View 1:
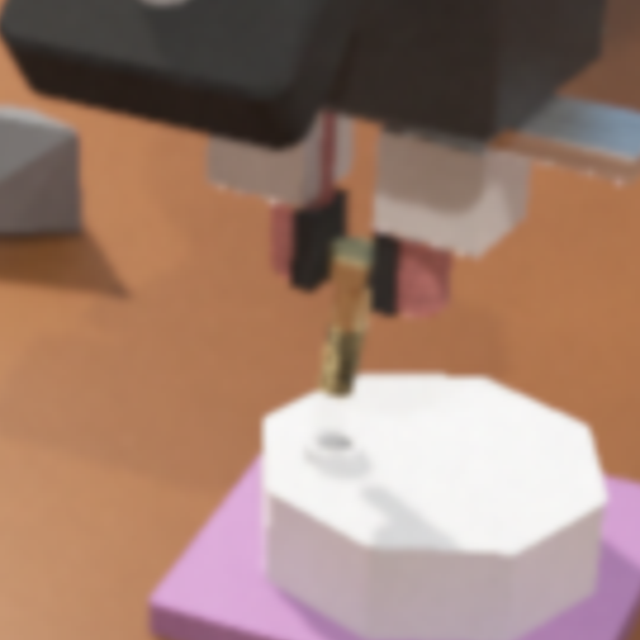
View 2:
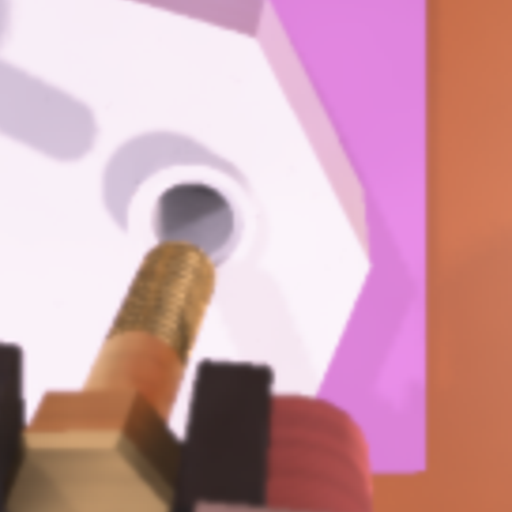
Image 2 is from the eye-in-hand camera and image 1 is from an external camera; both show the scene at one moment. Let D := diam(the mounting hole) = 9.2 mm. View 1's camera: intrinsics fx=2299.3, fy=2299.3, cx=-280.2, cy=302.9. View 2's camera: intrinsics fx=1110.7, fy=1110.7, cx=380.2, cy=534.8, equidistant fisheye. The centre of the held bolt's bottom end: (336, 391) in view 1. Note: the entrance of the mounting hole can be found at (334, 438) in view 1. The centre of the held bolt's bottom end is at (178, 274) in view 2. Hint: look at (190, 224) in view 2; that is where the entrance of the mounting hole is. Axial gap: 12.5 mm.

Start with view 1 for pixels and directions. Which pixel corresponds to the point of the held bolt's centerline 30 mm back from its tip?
(356, 274)

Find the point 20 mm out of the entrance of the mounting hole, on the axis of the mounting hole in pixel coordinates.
(338, 362)

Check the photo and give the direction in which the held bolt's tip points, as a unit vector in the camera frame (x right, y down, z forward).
[-0.01, 0.87, 0.50]

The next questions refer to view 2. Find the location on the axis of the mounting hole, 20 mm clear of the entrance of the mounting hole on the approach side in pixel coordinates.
(169, 309)

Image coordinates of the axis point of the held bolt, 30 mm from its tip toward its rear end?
(105, 456)

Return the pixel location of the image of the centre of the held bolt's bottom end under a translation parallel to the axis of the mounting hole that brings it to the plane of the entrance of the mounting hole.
(191, 224)

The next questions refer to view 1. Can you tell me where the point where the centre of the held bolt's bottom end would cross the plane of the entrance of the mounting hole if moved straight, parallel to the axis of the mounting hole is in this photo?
(334, 438)

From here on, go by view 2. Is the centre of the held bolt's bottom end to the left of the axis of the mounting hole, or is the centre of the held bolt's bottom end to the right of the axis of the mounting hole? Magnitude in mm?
0.0 mm

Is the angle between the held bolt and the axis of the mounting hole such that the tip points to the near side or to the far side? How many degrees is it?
Near side, 3°

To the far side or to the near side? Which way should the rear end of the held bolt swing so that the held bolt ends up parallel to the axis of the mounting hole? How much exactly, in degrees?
Near side, 3°

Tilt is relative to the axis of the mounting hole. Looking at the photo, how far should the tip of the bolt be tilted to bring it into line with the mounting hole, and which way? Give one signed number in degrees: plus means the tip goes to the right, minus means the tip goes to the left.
-4°

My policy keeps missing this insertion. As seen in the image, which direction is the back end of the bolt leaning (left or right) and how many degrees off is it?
Left, 4 degrees
